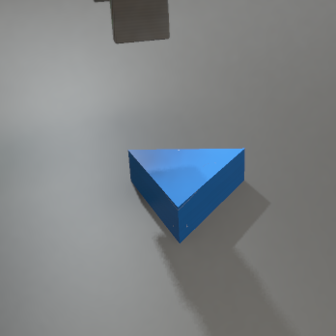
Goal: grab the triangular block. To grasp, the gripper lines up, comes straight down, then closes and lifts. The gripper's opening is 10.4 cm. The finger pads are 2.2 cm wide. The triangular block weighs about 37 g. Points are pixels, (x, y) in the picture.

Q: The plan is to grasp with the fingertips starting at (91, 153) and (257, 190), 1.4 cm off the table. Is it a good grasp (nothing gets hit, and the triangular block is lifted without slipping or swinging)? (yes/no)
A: yes
